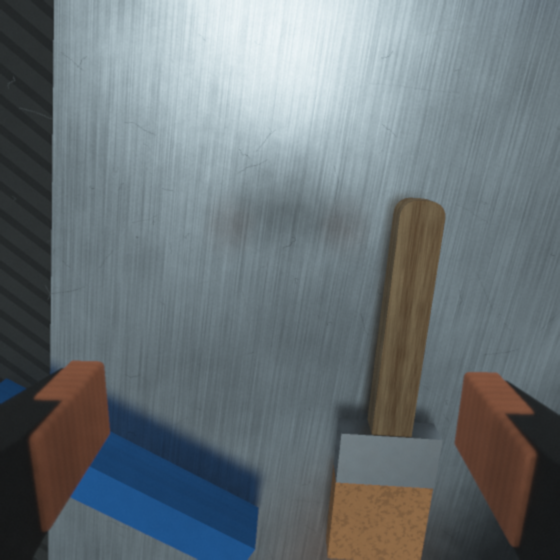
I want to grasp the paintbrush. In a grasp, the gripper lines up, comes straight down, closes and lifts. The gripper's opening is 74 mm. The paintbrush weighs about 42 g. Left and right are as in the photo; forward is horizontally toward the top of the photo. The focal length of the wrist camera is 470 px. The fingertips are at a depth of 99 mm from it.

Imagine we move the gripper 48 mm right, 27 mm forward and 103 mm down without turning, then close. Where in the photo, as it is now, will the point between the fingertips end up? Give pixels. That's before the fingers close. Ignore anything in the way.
(404, 213)

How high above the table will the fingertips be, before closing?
7 mm

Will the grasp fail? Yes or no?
No

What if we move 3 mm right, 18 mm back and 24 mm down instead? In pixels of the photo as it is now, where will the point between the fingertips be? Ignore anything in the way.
(293, 416)

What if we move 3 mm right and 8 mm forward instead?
(297, 370)

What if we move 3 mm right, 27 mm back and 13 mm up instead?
(294, 557)
